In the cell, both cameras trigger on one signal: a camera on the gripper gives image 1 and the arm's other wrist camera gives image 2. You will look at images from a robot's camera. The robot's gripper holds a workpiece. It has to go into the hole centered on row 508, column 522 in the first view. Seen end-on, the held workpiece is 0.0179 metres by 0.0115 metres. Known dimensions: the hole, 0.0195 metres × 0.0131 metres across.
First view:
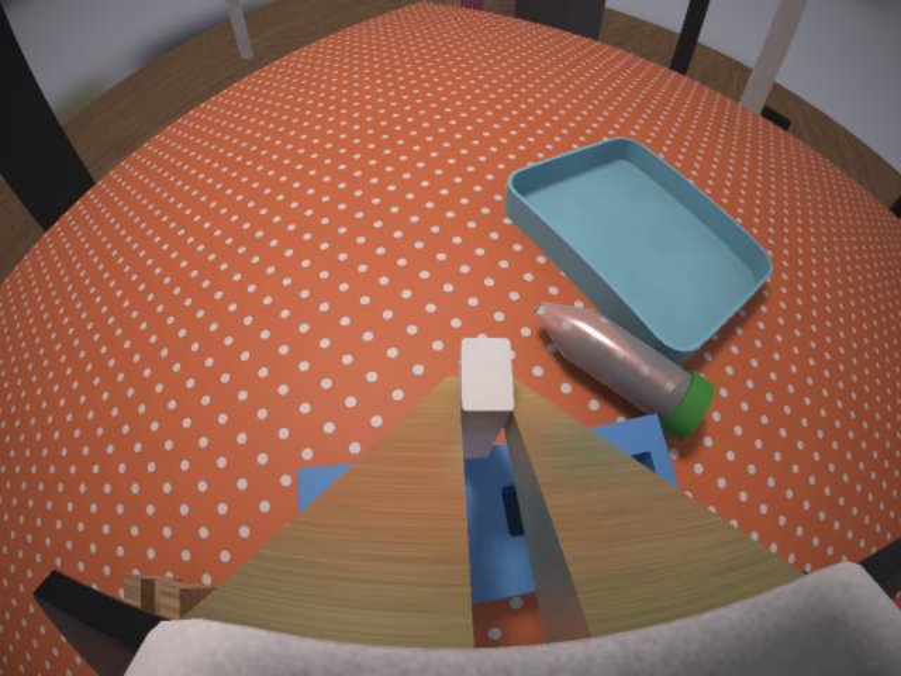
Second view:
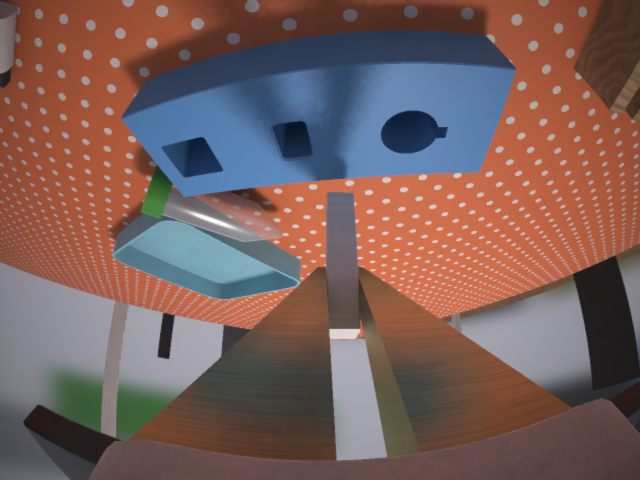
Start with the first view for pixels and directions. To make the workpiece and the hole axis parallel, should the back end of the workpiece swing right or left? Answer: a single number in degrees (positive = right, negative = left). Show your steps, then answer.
Tip at (471, 433)
50 mm back along its center line: (484, 384)
If it were straight, that would be at (482, 375)
The difference has a component of 1.7 px right
At about 4.09 px/mm, that's 1.7 / 4.09 = 0.4 mm
Its back end leans asin(0.4 / 50) = 0° that way
=> 0
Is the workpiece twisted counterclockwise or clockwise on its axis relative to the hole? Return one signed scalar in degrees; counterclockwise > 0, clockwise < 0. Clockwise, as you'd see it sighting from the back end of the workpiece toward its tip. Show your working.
Across its tip, its midline runs from (455, 433) to (487, 433)
Matched to the hole, that would run from (455, 435) to (487, 431)
So it's rolled about 8° clockwise
=> -8
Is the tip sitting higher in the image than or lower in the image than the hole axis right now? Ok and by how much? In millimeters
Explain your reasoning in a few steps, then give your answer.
Tip at (471, 433), hole at (522, 508)
Gap along the axis ≈ 12.4 mm
Pushed straight in, it lands at (470, 442)
Its miss has a component of 67.6 px up in the image
Scale that way ≈ 2.57 px/mm
Offset = 67.6 / 2.57 = 26.3 mm
=> 26.3 mm higher
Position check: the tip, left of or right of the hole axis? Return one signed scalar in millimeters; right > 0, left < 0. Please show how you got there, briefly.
Tip at (471, 433), hole at (522, 508)
Gap along the axis ≈ 12.4 mm
Pushed straight in, it lands at (470, 442)
Its miss has a component of 50.9 px left
Scale that way ≈ 2.64 px/mm
Offset = 50.9 / 2.64 = 19.3 mm
=> -19.3
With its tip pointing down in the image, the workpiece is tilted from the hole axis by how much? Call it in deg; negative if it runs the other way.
-3
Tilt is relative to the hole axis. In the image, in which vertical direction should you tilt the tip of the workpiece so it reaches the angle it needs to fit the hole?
Down
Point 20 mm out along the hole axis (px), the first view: (533, 502)
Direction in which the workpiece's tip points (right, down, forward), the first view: [-0.01, 0.46, 0.89]
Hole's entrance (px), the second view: (293, 142)
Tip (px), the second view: (339, 204)
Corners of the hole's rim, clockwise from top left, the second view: (271, 126), (305, 122), (313, 157), (283, 160)
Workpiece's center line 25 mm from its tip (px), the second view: (340, 255)
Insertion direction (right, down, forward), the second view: [0.00, -0.89, 0.46]
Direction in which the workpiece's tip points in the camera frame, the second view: [0.01, -0.86, 0.50]
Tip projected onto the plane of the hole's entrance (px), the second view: (338, 183)
